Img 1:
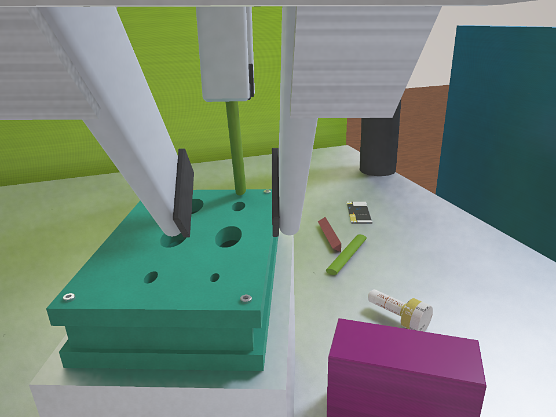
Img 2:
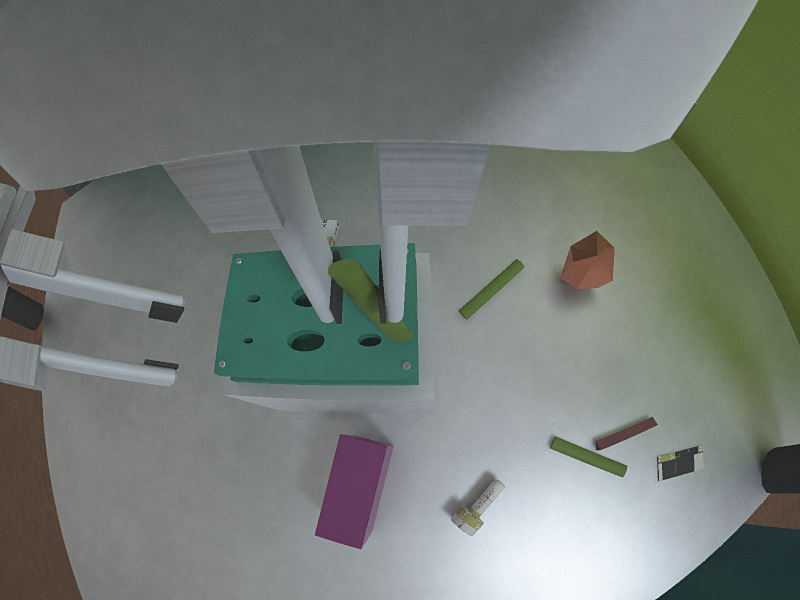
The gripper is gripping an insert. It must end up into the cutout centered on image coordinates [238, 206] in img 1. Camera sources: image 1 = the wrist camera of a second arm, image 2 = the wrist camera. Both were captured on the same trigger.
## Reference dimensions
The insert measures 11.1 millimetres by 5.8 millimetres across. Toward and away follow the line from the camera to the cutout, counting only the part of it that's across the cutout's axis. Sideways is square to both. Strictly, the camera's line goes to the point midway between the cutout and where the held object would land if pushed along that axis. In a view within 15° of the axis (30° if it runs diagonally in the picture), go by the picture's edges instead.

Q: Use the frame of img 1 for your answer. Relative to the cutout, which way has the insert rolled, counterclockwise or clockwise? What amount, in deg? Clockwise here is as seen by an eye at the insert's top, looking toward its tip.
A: 0°
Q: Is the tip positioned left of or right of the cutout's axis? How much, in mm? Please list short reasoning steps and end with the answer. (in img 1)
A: Tip at (240, 190), cutout at (238, 206)
Gap along the axis ≈ 2.7 mm
Pushed straight in, it lands at (241, 194)
Its miss has a component of 3.4 px right
Scale that way ≈ 1.88 px/mm
Offset = 3.4 / 1.88 = 1.8 mm
Answer: 1.8 mm right
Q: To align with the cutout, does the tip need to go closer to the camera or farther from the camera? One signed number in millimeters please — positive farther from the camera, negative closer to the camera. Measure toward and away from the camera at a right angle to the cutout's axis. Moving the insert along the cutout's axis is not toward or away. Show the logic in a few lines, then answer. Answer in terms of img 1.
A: Img 1: tip at (240, 190), cutout at (238, 206)
Img 2: tip at (401, 336), cutout at (369, 339)
Let g be the gap along the axis, d the offset away from img 1's camera, and s the offset to the right in img 1
s ≈ 1.8 mm
In img 1 it looks 8.8 mm out along the axis: 0.92 g + 0.4 d = 8.8
In img 2 it looks 14.5 mm across the axis (right is positive): 0.94 d - 0.33 s = 14.5
Solving: g = 2.6 mm, d = 16.1 mm
Answer: -16.1
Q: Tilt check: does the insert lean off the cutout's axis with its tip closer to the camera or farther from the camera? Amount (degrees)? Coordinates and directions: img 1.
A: 10° farther
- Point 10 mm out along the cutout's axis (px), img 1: (237, 188)
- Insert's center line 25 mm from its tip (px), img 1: (236, 148)
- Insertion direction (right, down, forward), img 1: [0.03, 0.91, 0.40]
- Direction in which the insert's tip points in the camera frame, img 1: [0.04, 0.83, 0.55]
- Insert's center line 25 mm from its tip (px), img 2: (387, 320)
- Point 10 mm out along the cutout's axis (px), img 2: (366, 334)
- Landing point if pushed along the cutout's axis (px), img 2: (401, 338)
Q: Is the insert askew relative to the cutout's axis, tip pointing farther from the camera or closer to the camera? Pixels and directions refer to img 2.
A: Closer
